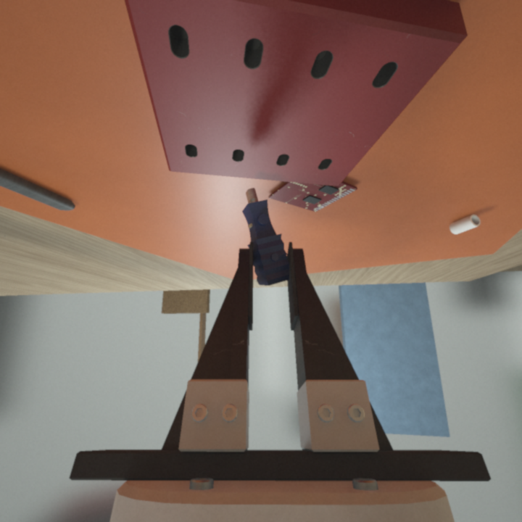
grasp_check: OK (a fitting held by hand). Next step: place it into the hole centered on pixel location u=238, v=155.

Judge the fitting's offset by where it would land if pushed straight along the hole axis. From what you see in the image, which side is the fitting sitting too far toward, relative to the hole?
The right
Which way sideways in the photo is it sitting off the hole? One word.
right
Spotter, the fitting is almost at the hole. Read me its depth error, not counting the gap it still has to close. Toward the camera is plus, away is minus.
-7.2 mm
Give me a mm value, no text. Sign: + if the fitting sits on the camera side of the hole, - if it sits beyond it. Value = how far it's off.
-7.2
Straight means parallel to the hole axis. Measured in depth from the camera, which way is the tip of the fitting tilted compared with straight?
Toward the camera
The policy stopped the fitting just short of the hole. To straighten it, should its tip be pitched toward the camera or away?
Its tip should be pitched away from the camera.
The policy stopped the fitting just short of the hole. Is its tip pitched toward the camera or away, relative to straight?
Its tip is pitched toward the camera.
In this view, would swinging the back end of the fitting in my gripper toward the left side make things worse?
No
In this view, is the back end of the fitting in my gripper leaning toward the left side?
No
